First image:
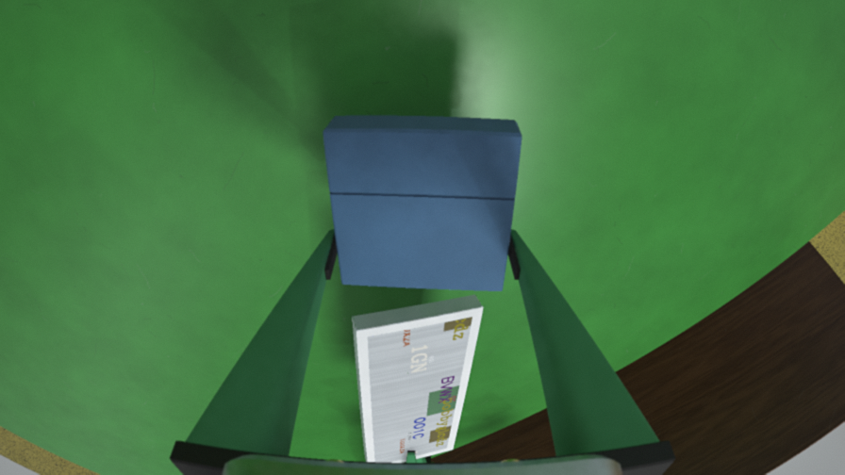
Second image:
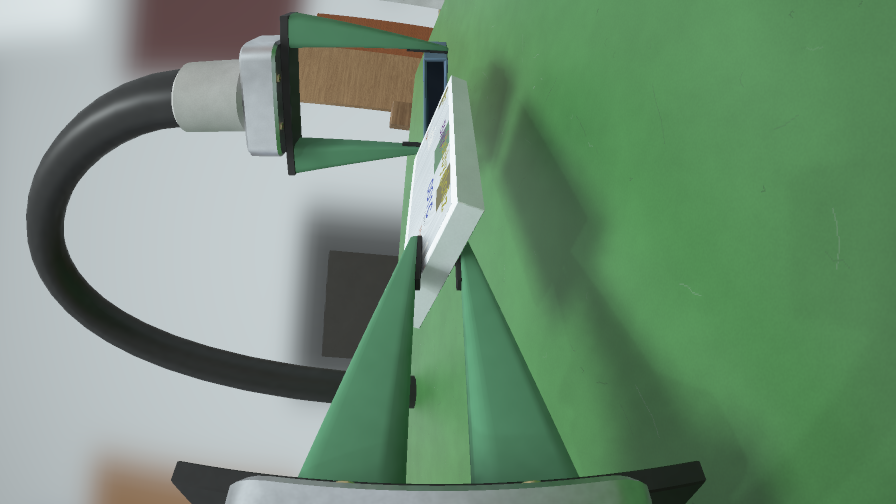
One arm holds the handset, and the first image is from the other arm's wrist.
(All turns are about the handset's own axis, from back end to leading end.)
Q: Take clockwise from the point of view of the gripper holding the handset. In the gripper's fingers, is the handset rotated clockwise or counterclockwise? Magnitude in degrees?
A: 22° clockwise
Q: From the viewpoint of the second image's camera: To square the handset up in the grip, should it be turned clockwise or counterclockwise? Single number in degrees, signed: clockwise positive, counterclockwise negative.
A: -22
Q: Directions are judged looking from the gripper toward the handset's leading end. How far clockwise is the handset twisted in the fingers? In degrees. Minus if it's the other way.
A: 22
